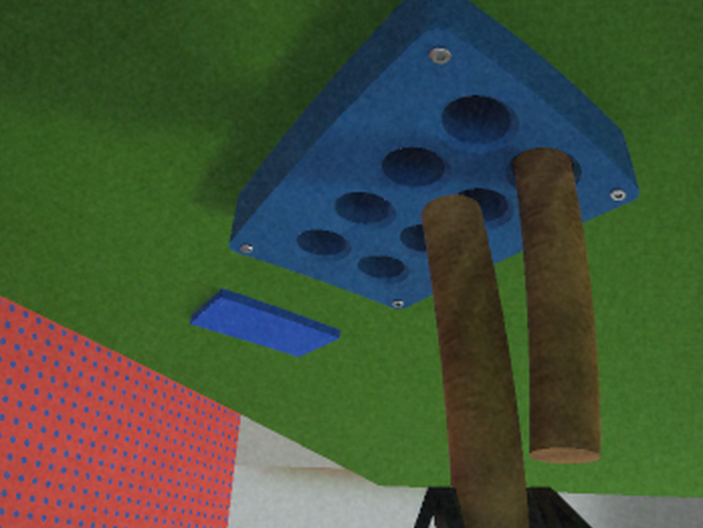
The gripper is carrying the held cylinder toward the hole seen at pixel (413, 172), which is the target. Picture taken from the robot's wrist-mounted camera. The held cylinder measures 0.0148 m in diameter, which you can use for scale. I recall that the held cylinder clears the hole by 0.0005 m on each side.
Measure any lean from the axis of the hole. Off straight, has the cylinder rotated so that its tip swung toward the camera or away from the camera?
Away from the camera
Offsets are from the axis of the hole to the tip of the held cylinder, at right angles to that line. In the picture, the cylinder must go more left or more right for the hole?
More left
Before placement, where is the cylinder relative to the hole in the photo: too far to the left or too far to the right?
It's too far to the right.
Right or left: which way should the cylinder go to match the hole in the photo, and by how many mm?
Left, 9 mm
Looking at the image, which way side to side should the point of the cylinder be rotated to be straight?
Right
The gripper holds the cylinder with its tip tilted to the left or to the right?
The tip is tilted to the left.
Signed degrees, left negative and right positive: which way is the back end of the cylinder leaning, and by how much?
+7°
